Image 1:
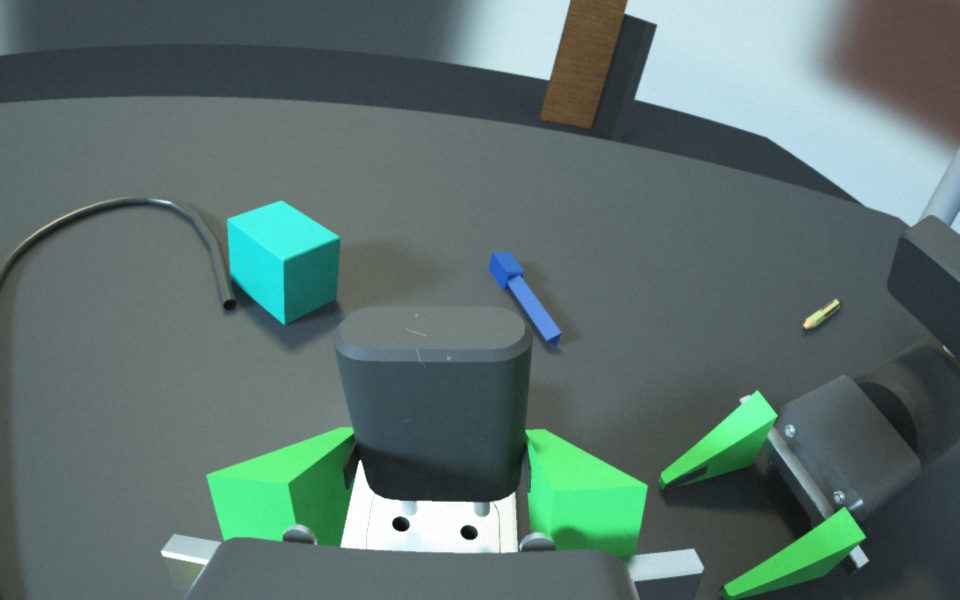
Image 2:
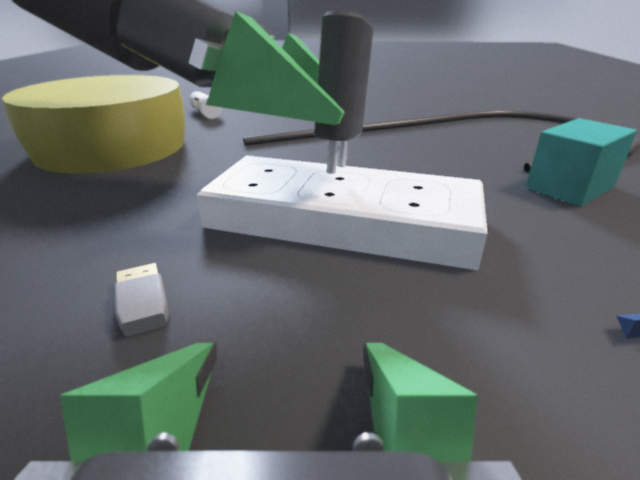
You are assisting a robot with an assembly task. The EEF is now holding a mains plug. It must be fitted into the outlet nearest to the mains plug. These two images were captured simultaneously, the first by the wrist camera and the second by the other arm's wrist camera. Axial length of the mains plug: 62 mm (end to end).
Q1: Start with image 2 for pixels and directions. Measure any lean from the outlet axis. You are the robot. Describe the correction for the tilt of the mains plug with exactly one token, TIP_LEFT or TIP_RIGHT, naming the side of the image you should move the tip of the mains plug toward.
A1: TIP_RIGHT
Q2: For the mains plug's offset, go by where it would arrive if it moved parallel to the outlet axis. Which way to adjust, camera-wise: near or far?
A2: Far.
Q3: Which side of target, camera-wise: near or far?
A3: Near.
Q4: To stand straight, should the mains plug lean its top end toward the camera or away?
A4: toward
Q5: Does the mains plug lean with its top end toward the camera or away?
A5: away
